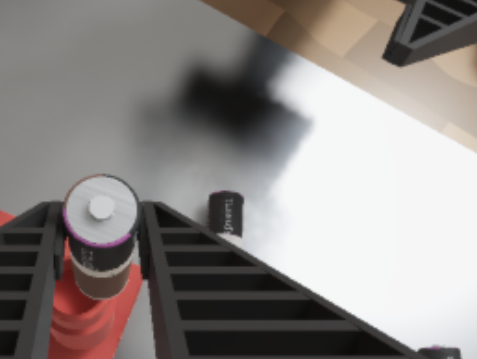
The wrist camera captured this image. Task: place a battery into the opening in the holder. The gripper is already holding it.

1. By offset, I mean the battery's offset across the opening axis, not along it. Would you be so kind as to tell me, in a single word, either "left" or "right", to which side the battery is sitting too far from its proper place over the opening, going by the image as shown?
right

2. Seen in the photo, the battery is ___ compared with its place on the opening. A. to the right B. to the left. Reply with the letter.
A
